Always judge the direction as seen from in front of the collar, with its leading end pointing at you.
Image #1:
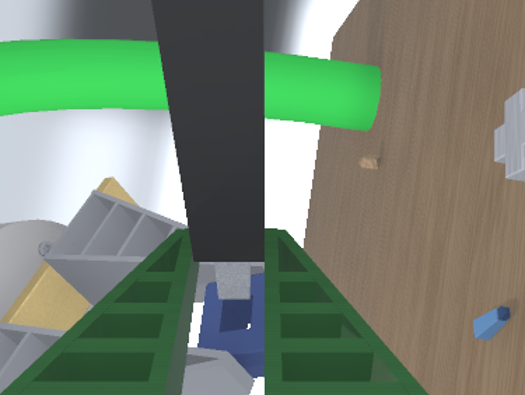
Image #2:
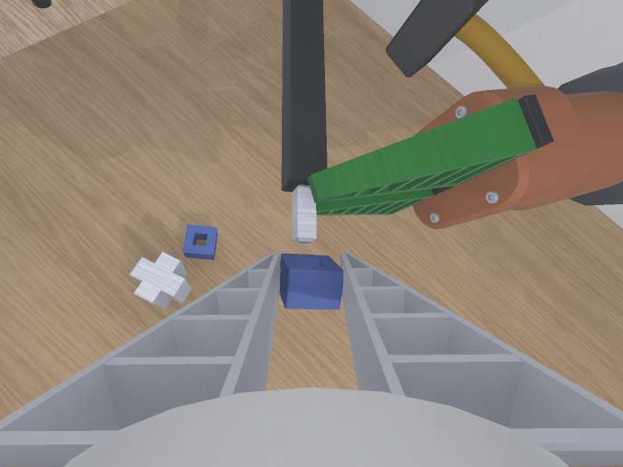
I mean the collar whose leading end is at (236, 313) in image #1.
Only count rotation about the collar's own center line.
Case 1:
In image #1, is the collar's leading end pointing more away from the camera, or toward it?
Toward
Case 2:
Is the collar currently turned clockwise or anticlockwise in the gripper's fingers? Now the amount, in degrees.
14° anticlockwise
